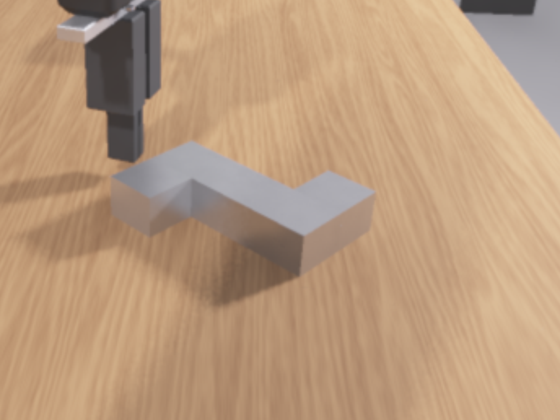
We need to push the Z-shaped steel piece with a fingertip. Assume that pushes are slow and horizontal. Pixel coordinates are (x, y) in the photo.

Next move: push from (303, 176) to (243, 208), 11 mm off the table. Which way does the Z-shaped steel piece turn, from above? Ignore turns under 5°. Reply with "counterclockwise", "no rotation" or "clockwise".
clockwise
